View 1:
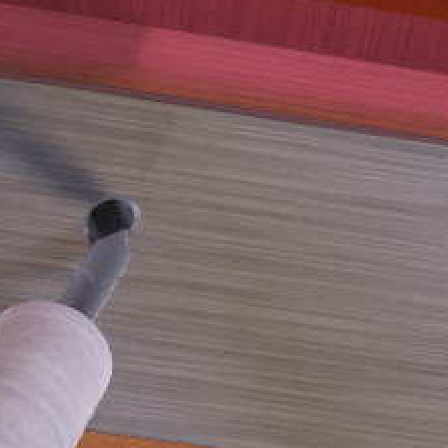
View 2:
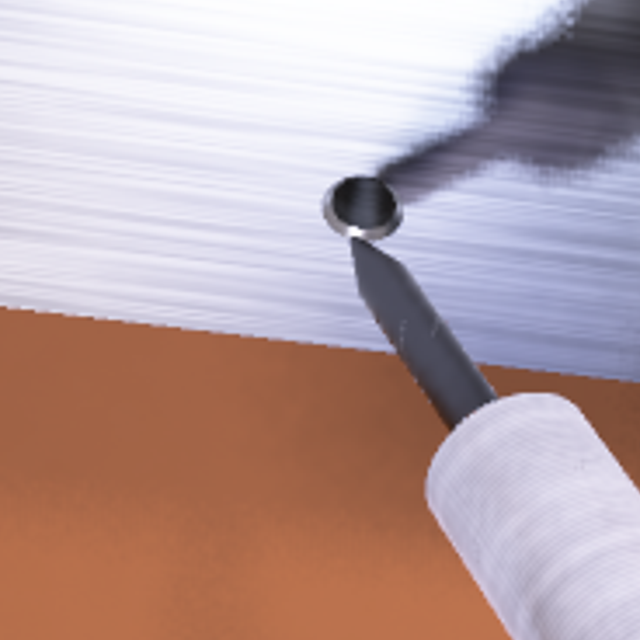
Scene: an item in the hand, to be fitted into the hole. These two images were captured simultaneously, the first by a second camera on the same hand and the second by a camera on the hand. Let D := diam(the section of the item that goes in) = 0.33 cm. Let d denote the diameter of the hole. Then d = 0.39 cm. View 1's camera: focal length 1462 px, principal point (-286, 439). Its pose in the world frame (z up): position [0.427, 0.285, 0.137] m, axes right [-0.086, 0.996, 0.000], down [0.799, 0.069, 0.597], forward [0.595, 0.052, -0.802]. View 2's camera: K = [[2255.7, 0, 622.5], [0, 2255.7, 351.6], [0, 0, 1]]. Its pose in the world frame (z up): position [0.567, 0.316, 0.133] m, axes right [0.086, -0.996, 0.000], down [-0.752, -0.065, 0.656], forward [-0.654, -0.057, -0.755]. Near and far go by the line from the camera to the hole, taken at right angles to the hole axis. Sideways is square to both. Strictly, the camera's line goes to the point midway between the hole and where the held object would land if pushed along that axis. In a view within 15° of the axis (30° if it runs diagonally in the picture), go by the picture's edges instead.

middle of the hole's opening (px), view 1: (112, 222)
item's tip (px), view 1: (123, 231)
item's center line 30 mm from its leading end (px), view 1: (13, 415)
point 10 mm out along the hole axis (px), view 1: (139, 282)
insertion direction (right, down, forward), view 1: [0.00, -0.60, 0.80]
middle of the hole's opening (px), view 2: (362, 209)
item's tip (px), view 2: (352, 237)
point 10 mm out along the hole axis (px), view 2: (347, 316)
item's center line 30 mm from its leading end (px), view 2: (576, 564)
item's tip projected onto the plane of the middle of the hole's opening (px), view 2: (355, 214)
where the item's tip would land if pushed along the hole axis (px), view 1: (118, 218)
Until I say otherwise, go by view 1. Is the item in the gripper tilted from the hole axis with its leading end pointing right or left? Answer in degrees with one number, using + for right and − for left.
23
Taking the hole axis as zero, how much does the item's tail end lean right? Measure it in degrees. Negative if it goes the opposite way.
-23
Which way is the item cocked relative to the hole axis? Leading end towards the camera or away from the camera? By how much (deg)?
away, 14°
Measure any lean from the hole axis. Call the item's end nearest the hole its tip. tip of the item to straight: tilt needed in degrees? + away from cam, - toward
-14°
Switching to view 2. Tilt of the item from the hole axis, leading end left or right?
left
